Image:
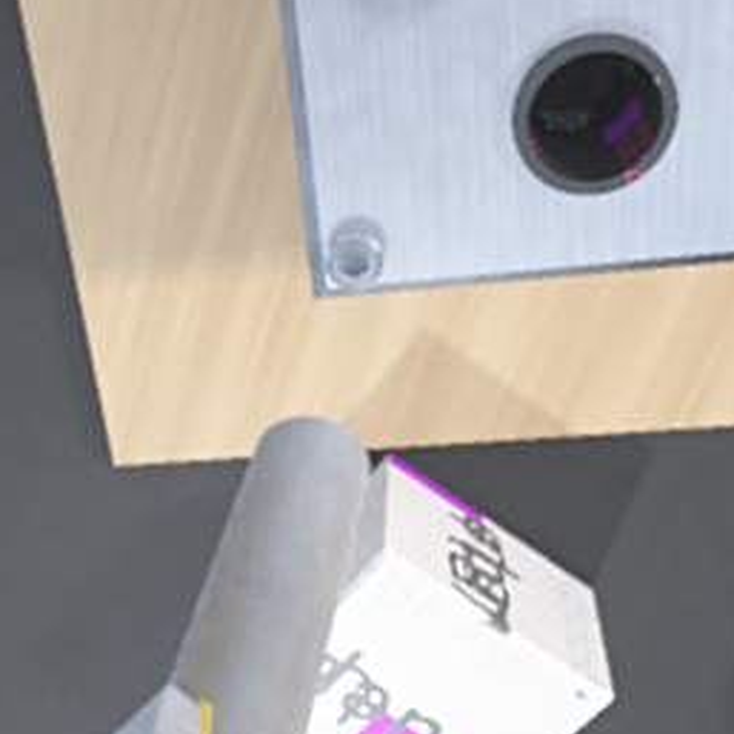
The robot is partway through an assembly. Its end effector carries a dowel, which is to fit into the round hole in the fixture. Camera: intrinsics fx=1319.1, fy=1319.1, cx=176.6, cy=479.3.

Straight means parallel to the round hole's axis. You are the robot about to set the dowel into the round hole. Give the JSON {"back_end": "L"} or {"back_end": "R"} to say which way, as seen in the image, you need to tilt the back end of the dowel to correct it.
{"back_end": "R"}
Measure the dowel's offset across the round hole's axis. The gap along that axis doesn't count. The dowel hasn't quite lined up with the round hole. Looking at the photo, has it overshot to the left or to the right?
It has overshot to the left.
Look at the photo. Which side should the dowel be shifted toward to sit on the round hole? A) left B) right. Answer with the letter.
B
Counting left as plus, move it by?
-29.4 mm
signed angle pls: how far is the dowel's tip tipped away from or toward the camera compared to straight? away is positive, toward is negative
-4.3°
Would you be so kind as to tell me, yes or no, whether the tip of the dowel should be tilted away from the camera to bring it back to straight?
Yes
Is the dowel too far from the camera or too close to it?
Too far from the camera, by 20.0 mm.
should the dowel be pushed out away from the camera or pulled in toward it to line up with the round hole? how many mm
pulled in toward the camera, 20.0 mm
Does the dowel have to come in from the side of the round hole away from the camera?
Yes
